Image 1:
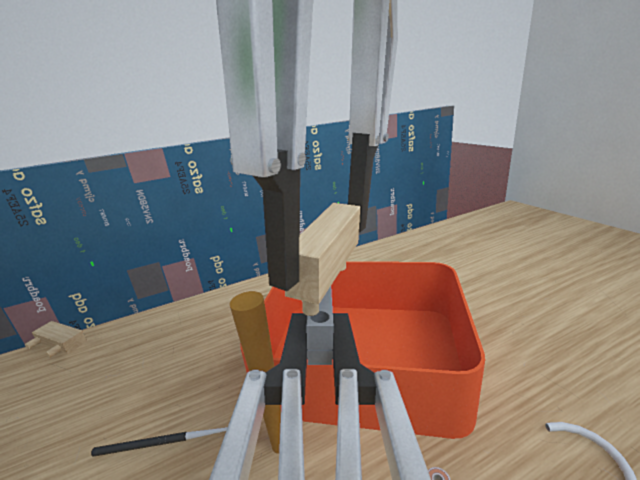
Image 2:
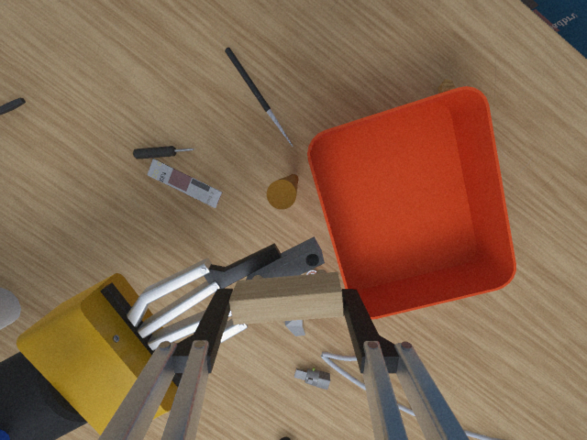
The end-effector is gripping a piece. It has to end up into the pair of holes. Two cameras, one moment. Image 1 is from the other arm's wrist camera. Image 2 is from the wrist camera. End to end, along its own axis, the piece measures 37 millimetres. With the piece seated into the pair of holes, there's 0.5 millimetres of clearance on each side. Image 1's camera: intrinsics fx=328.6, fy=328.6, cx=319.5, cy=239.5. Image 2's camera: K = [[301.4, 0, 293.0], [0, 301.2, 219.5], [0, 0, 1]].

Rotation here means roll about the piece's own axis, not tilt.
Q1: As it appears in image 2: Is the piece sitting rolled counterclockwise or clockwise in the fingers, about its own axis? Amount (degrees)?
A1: counterclockwise, 8 deg
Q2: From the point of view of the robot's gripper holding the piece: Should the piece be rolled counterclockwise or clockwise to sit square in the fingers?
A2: clockwise
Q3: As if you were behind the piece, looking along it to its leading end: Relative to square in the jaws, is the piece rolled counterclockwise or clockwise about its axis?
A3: counterclockwise
